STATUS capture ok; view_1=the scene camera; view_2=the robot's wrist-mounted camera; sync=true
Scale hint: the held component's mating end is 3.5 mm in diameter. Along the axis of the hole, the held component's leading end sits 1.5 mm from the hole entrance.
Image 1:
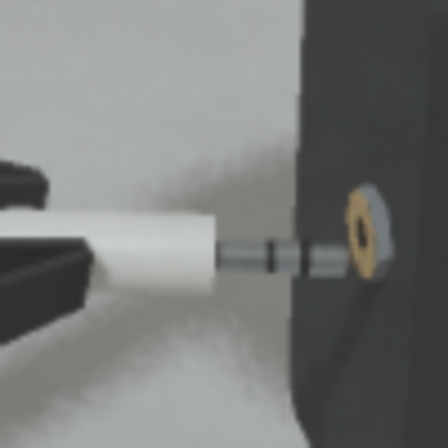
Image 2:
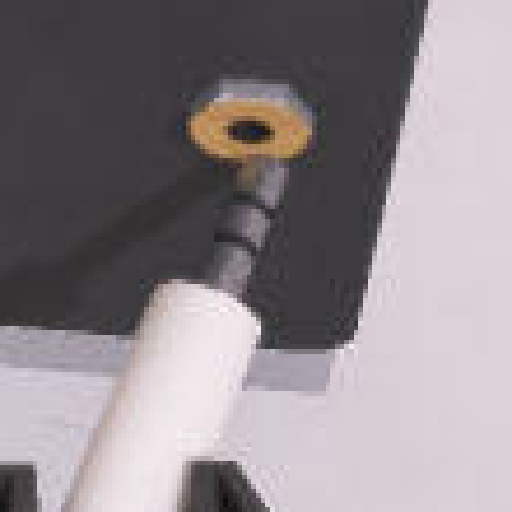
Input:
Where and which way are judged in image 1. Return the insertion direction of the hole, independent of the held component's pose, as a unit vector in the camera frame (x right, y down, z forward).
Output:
[0.97, -0.13, 0.23]
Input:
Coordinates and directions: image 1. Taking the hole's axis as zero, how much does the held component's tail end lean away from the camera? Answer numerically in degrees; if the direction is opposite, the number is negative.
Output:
12
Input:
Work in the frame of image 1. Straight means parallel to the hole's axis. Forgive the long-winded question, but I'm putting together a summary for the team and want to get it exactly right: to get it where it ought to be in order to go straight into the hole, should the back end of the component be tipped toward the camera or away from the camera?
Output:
Toward
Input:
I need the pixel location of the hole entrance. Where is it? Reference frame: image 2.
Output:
(249,131)
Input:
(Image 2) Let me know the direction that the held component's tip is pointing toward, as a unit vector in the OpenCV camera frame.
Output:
[0.35, -0.72, 0.60]
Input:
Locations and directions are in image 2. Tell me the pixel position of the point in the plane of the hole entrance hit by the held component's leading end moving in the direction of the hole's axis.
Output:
(269,144)
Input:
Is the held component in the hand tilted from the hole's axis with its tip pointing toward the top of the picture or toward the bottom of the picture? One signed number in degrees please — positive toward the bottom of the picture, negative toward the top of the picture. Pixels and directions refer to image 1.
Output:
9
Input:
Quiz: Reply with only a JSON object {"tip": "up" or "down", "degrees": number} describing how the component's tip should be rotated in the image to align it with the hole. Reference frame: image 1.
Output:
{"tip": "up", "degrees": 9}
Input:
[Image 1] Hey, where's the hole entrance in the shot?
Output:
(361,234)
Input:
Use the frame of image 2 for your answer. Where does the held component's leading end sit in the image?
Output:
(268,161)
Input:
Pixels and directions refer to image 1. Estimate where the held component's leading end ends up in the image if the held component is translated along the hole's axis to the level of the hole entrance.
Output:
(365,257)
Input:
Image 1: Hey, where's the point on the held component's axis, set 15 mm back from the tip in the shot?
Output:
(204,255)
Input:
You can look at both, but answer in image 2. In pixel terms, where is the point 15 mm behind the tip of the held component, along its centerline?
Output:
(202,324)
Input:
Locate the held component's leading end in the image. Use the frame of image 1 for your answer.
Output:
(350,258)
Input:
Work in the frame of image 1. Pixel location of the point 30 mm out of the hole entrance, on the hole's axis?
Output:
(75,271)
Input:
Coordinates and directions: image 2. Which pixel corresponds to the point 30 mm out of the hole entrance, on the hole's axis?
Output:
(219,495)
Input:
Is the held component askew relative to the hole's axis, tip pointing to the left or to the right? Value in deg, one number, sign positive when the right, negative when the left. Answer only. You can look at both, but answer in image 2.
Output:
15
